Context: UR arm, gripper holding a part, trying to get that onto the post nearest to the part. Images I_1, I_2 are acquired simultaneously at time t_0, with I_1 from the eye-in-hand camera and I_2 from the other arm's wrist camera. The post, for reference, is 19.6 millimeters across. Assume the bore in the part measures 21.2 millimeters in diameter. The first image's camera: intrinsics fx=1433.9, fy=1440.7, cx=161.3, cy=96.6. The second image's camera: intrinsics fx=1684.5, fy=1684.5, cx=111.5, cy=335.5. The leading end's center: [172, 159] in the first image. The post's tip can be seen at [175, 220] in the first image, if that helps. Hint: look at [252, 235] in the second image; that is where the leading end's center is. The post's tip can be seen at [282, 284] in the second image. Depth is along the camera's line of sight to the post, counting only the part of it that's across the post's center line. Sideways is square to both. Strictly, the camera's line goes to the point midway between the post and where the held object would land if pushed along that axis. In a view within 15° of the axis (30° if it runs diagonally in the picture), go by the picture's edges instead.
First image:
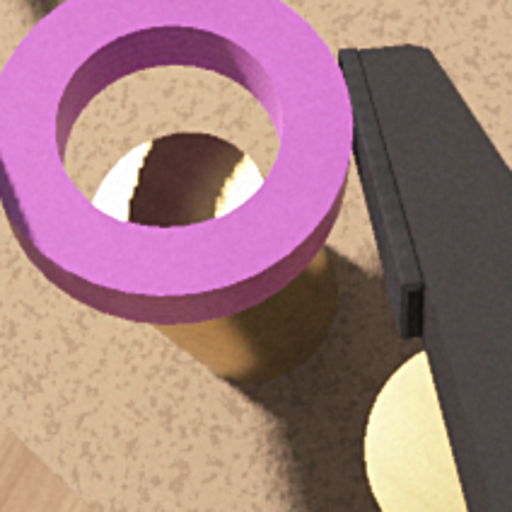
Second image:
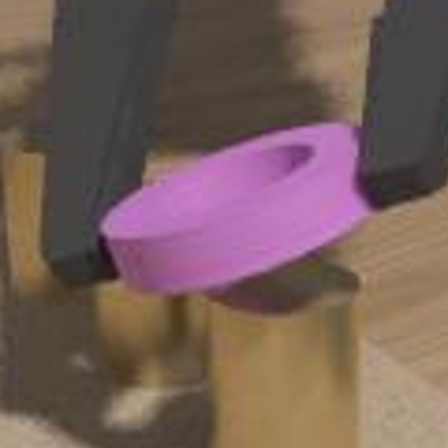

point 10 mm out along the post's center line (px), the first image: [137, 184]
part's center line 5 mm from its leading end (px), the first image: [169, 135]
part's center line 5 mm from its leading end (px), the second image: [238, 197]
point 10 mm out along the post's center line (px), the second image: [281, 209]
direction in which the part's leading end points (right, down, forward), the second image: [0.36, 0.89, 0.29]
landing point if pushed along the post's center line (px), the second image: [253, 291]
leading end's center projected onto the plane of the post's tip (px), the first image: [199, 188]

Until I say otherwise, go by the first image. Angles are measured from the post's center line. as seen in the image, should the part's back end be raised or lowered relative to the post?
it should be lowered.

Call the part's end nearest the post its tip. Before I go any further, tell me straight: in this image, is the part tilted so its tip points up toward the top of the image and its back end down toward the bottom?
No

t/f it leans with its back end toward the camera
true

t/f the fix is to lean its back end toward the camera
false

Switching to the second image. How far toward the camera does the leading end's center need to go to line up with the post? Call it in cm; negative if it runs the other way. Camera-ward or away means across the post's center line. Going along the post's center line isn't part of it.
-0.2

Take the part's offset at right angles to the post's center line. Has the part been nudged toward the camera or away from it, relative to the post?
Toward it
